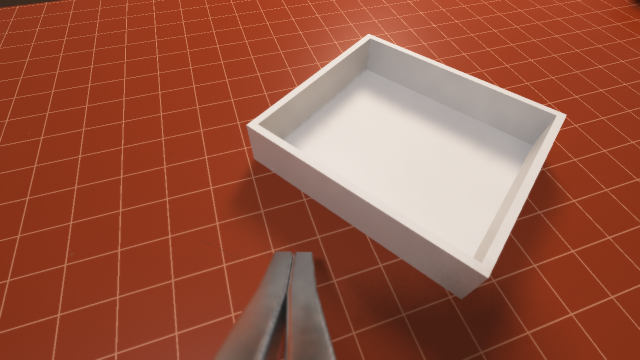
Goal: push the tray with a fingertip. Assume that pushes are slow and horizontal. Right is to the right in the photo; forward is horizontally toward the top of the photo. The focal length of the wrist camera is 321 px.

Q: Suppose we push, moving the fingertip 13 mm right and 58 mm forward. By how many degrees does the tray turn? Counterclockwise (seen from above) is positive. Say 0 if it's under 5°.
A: -13
